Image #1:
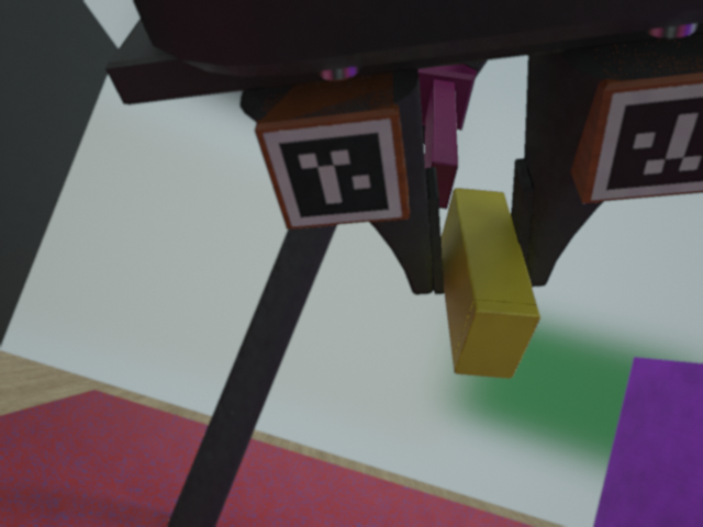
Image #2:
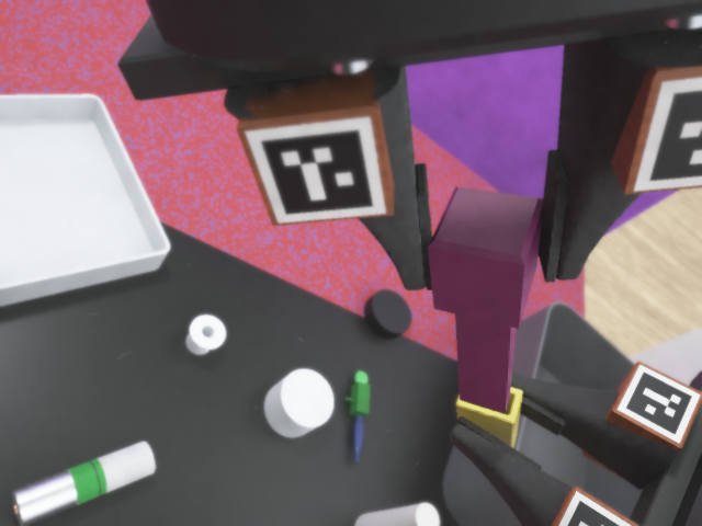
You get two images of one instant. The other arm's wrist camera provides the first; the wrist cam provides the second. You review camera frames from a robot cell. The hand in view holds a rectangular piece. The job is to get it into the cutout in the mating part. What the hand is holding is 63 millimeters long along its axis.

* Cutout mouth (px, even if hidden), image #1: x=469, y=221
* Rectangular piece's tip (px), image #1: x=440, y=186
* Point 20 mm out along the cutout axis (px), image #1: x=459, y=167
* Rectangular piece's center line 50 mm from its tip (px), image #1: x=439, y=91
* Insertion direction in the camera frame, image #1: [-0.03, 0.68, -0.74]
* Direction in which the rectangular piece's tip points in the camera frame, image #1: [-0.12, 0.65, -0.75]
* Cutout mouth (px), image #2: x=489, y=397
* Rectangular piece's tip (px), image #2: x=484, y=397
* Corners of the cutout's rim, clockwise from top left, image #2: x=470, y=380, x=515, y=393, x=509, y=415, x=463, y=400
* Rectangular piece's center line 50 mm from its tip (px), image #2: x=486, y=268
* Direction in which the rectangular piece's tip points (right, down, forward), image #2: [0.17, 0.67, 0.72]
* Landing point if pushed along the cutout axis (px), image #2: x=484, y=414
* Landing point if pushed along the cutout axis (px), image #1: x=444, y=218
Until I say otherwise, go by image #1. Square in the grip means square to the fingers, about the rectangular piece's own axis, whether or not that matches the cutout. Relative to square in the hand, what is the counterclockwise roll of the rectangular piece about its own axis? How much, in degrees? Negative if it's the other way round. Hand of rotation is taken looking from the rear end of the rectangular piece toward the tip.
-21
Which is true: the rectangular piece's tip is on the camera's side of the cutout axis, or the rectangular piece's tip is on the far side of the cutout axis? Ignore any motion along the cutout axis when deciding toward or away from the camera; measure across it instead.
Camera's side
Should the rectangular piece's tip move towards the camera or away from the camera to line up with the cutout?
Away
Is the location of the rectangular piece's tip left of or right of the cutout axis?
Left
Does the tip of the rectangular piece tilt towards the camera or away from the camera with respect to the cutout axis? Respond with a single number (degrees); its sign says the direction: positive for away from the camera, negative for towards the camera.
-3
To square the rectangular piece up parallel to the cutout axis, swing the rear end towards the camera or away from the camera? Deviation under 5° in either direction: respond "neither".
neither
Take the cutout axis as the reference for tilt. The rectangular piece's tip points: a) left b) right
a
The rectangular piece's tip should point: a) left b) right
b
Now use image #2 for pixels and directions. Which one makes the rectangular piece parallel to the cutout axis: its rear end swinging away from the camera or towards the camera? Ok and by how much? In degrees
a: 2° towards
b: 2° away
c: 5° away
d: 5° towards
d
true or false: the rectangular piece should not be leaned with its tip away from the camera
false
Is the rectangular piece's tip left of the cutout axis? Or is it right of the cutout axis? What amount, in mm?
Left, 1.2 mm
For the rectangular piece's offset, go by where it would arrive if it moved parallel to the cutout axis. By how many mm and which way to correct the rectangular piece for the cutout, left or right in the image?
1.2 mm right
